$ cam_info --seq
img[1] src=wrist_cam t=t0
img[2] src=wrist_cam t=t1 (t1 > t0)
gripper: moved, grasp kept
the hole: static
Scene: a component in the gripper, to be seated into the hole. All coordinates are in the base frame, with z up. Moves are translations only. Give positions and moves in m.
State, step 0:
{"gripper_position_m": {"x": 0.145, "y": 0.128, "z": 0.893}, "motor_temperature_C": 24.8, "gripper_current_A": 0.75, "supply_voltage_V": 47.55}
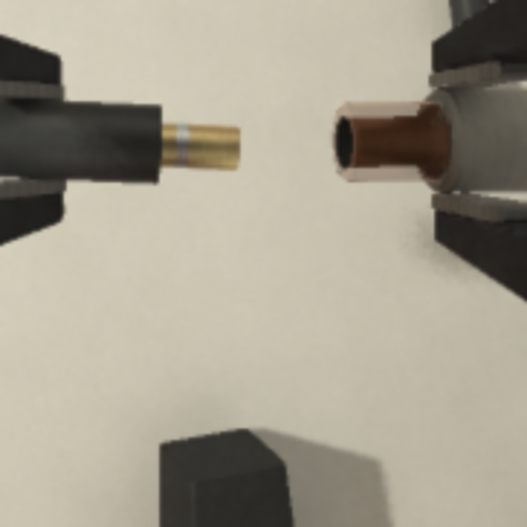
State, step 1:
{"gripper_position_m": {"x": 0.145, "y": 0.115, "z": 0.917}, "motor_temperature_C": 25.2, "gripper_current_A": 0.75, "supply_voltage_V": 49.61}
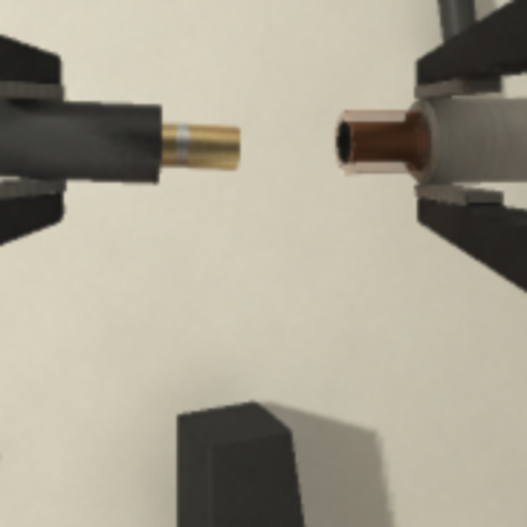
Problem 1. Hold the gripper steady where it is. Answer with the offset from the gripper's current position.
{"x": 0.000, "y": 0.000, "z": 0.000}

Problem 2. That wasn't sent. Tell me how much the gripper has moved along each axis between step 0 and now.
{"x": 0.000, "y": -0.013, "z": 0.024}
